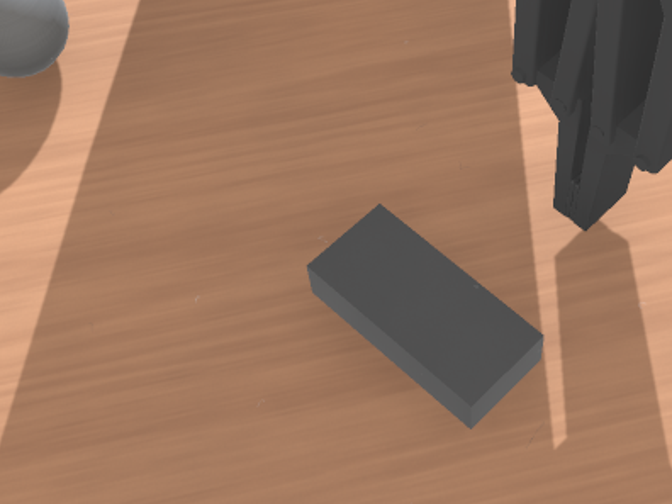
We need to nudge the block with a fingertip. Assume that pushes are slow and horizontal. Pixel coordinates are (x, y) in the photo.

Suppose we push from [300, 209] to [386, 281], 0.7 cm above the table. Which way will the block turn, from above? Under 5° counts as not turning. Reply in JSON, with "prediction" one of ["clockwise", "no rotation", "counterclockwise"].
{"prediction": "no rotation"}
